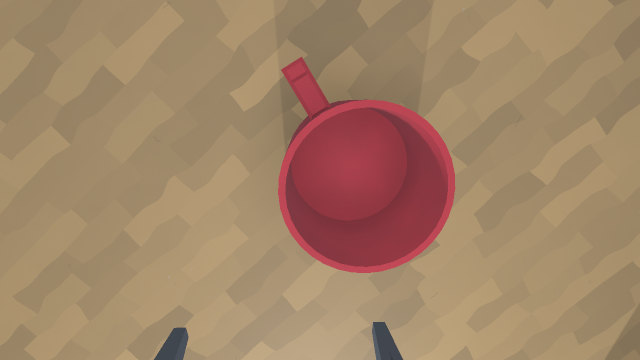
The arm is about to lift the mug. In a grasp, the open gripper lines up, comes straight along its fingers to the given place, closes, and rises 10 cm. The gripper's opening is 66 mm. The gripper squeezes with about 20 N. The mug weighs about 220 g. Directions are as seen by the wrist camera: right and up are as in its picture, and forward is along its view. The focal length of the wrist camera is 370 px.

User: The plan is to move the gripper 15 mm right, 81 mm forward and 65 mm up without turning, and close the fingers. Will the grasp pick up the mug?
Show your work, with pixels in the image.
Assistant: Open fingertips: (263, 160) and (377, 158)
Their height above the table: 42 mm
Way in: clear.
The fingers overlap it by 40 mm from their tips.
Width at the pads: 5 mm
Once gripped, the pads press on it head-on.
Weight: about 220 g
Center of mass: (350, 164)
The pads can hold that.
Answer: Yes.

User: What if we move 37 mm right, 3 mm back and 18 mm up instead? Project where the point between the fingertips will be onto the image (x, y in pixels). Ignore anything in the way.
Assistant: (386, 281)
